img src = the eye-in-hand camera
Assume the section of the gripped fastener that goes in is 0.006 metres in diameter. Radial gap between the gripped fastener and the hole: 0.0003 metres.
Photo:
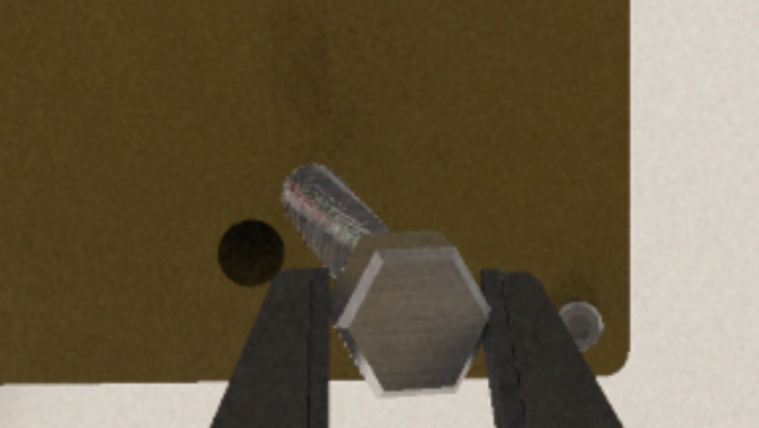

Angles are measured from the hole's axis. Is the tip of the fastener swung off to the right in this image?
No.
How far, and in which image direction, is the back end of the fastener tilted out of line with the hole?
8° to the right
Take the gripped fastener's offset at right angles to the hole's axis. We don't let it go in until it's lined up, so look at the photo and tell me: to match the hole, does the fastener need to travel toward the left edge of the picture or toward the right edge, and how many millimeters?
Toward the left edge, 6.1 mm
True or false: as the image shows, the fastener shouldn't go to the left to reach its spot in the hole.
False
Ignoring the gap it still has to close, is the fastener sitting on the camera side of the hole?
Yes
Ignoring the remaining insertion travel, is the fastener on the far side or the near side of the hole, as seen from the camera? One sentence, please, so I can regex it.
It is on the near side.
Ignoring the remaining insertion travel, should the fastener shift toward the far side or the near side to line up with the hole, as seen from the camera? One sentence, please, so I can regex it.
It should shift toward the far side.
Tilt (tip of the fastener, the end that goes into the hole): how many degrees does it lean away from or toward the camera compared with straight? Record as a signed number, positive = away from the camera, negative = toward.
4°
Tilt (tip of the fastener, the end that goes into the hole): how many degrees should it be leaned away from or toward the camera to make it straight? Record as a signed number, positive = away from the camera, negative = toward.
-4°
